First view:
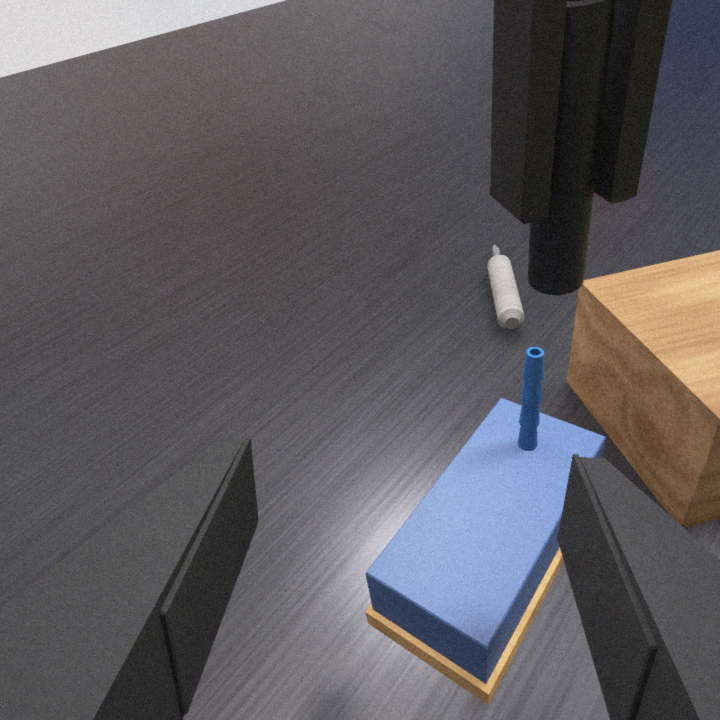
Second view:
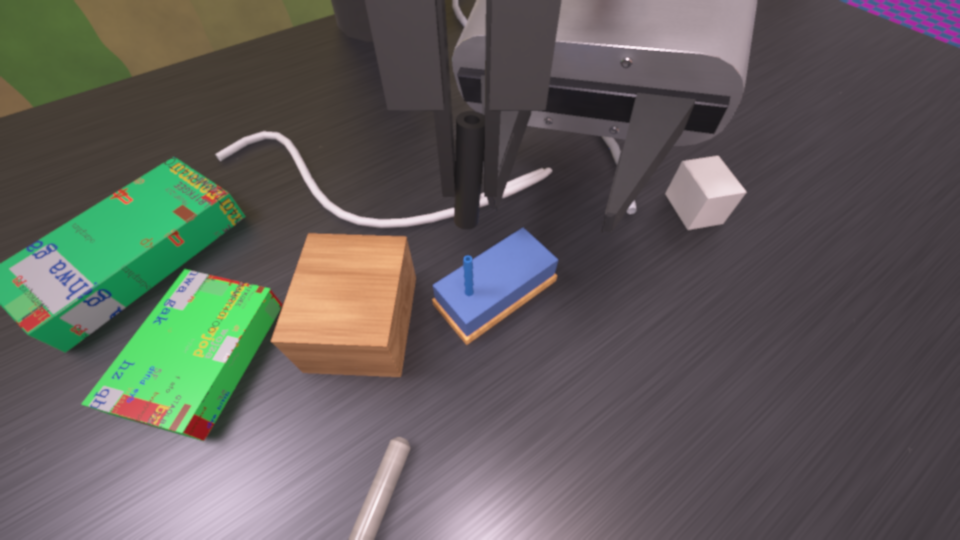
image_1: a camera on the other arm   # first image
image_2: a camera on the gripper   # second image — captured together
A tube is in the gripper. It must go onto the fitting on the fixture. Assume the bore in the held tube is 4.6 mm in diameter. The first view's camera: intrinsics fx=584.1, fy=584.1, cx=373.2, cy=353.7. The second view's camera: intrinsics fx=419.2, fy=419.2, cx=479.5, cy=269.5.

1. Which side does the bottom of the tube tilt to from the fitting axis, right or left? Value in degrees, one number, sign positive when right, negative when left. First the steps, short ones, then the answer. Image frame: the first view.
Bottom at (555, 279)
30 mm back along its center line: (568, 94)
If it were straight, that would be at (575, 87)
The difference has a component of 5.6 px left
At about 7.94 px/mm, that's 5.6 / 7.94 = 0.7 mm
Its top leans asin(0.7 / 30) = 1° that way, so its bottom points right
Final answer: 1
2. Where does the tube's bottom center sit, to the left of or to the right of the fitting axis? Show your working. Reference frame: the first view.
Bottom at (555, 279), fitting at (535, 352)
Gap along the axis ≈ 18.1 mm
Pushed straight on, it lands at (546, 364)
Its miss has a component of 12.7 px right
Scale that way ≈ 5.55 px/mm
Offset = 12.7 / 5.55 = 2.3 mm
Final answer: Right
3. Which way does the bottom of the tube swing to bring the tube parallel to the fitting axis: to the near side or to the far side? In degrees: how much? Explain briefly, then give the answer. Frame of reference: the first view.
Bottom at (555, 279)
30 mm back along its center line: (568, 94)
If it were straight, that would be at (575, 87)
The difference has a component of 5.8 px to the near side
At about 2.19 px/mm, that's 5.8 / 2.19 = 2.6 mm
Its top leans asin(2.6 / 30) = 5° that way, so its bottom points to the far side
Final answer: Near side, 5°
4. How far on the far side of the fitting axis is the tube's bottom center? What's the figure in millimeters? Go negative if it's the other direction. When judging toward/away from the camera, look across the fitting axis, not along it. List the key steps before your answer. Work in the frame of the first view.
The first view: bottom at (555, 279), fitting at (535, 352)
The second view: bottom at (466, 221), fitting at (467, 259)
Let g be the gap along the axis, d the offset away from the first view's camera, and s the offset to the right in the first view
s ≈ 2.3 mm
In the first view it looks 12.2 mm out along the axis: 0.78 g + 0.62 d - 0.01 s = 12.2
In the second view it looks 13.7 mm out along the axis: 0.58 g - 0.68 d + 0.46 s = 13.7
Solving: g = 18.1 mm, d = -3.1 mm
Final answer: -3.1
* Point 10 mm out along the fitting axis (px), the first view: (538, 308)
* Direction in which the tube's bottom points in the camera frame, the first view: [0.15, 0.72, 0.67]
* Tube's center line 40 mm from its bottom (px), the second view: (471, 124)
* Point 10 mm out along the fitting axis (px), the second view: (467, 243)
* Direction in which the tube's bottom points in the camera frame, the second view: [-0.07, 0.61, 0.79]
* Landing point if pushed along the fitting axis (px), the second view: (467, 250)
